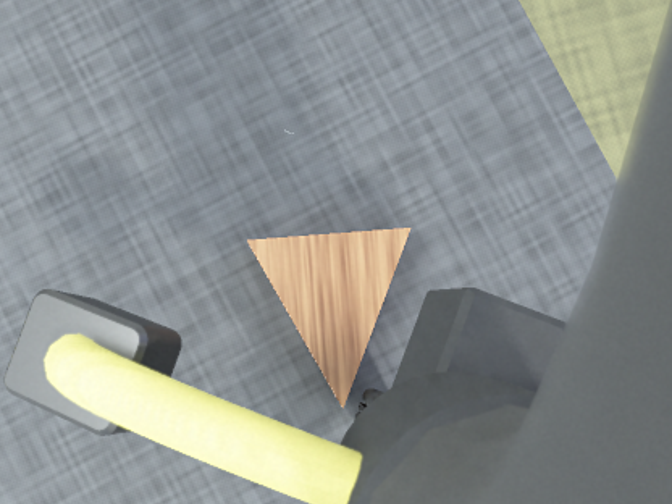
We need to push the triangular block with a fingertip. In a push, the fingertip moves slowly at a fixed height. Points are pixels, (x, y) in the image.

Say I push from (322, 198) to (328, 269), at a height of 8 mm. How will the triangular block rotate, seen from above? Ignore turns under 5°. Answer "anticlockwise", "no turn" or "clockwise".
no turn
